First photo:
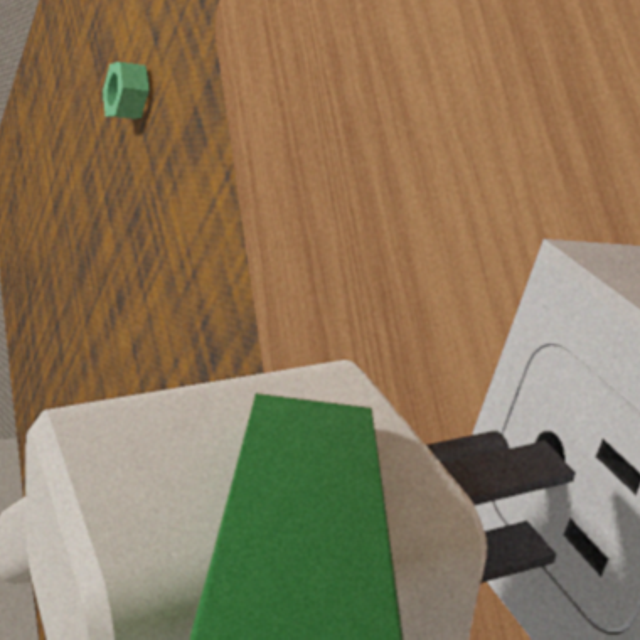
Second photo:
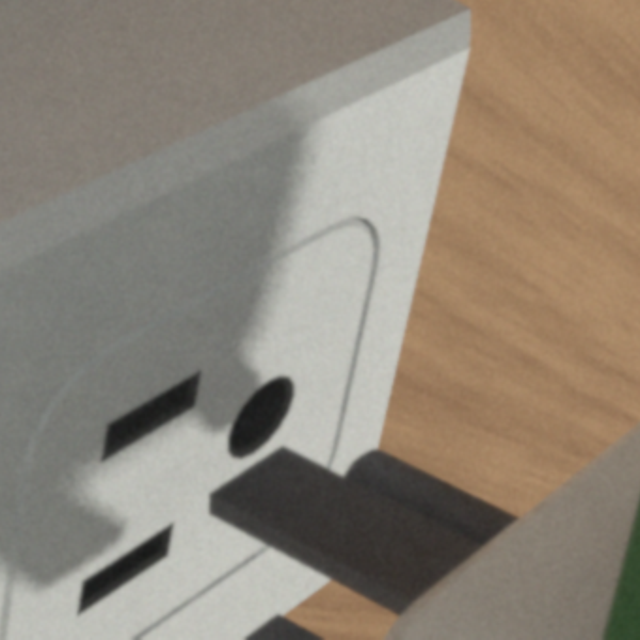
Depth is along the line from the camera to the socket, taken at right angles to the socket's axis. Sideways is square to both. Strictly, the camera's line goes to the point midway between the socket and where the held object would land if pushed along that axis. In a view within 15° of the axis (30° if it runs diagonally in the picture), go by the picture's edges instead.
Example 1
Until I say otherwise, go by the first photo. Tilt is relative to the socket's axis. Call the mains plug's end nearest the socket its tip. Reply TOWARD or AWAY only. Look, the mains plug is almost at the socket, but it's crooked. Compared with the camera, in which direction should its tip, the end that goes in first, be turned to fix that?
AWAY

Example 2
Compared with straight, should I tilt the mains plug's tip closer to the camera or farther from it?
Farther from the camera.

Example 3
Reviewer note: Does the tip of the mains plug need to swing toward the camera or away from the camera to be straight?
The tip needs to swing 7° away from the camera.

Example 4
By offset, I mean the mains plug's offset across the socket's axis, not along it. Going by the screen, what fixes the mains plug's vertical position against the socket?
Bring it lower

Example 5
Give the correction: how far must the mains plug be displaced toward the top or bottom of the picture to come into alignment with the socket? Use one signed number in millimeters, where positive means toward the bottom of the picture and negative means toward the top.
+1.2 mm

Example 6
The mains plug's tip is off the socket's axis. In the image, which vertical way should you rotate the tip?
Down

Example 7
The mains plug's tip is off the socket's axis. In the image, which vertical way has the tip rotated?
Up

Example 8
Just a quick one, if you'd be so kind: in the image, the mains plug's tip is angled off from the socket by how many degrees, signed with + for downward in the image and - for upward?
-8°
